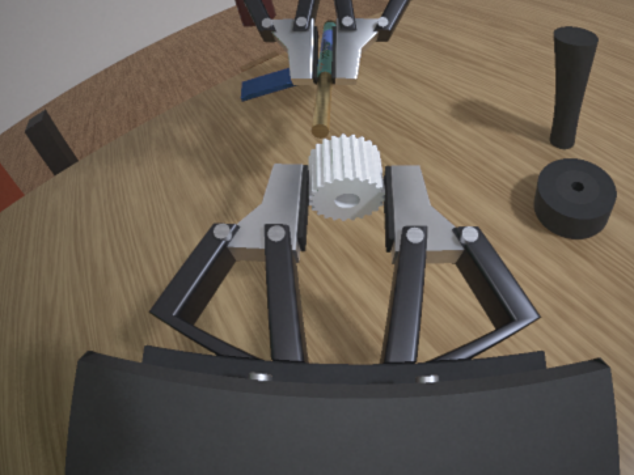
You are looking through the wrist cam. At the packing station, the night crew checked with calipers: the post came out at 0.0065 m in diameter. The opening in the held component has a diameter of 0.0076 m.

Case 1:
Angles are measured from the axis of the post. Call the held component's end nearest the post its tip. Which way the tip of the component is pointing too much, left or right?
It points too much to the left.
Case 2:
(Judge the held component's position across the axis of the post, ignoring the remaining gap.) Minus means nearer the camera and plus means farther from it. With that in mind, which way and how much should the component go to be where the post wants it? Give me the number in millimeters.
+2 mm
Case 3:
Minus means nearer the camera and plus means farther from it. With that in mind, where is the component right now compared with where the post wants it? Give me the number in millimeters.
-2 mm
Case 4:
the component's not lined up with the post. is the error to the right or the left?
to the right
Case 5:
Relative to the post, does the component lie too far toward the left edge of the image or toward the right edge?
It lies too far toward the right edge.
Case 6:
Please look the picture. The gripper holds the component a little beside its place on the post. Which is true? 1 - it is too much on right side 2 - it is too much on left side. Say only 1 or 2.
1
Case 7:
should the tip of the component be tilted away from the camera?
yes
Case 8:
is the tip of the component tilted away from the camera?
no
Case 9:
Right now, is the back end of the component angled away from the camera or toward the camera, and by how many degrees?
Away from the camera, 9.1 degrees
